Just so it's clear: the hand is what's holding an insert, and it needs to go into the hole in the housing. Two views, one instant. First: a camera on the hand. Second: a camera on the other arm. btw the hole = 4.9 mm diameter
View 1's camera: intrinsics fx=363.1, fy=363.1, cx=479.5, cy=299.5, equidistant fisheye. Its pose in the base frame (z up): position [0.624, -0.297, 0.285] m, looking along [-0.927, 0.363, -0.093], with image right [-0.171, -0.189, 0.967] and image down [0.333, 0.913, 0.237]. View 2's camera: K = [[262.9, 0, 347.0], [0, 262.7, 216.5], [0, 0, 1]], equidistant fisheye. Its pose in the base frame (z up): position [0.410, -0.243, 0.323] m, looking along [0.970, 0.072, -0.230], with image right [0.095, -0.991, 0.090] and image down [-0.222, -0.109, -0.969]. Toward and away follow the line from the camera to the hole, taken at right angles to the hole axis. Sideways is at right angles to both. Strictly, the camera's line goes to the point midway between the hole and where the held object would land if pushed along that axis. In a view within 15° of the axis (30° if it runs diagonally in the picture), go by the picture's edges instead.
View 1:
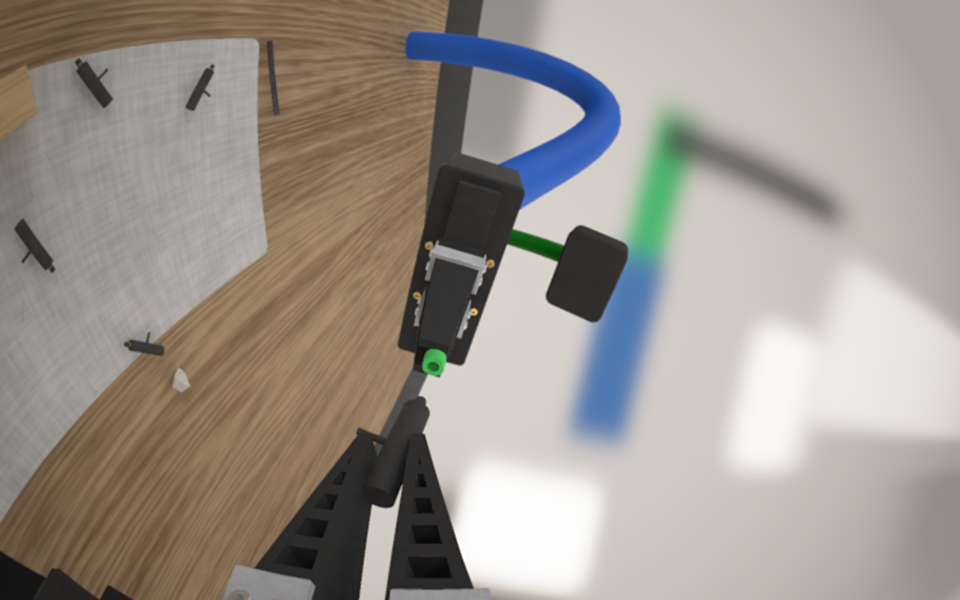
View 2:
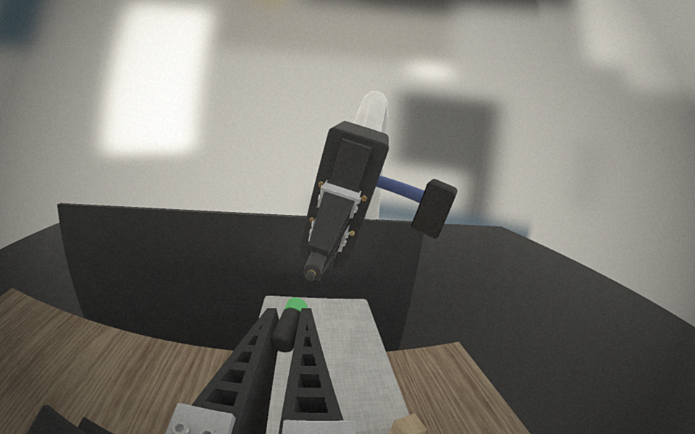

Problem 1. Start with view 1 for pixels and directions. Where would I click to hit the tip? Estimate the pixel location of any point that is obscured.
(421, 399)
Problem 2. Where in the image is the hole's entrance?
(433, 367)
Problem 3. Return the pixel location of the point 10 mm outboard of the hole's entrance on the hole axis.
(429, 380)
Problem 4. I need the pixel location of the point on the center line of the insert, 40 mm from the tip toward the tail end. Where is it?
(381, 488)
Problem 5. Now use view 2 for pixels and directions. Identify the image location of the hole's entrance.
(297, 304)
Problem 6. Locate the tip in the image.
(309, 278)
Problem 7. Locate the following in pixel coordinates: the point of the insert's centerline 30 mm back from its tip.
(318, 254)
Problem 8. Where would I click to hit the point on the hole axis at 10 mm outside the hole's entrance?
(303, 291)
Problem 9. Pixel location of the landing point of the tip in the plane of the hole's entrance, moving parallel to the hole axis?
(298, 307)
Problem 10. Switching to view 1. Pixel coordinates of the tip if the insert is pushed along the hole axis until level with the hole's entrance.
(430, 365)
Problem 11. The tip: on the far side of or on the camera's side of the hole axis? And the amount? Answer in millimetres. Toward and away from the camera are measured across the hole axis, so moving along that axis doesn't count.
Camera's side, 0.1 mm
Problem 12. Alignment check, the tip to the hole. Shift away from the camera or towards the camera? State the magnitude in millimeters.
Away, 0.1 mm
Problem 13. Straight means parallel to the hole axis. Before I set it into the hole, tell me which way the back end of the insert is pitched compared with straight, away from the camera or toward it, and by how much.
Away from the camera by 3°
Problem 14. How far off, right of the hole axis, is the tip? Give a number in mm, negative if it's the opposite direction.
-1.4
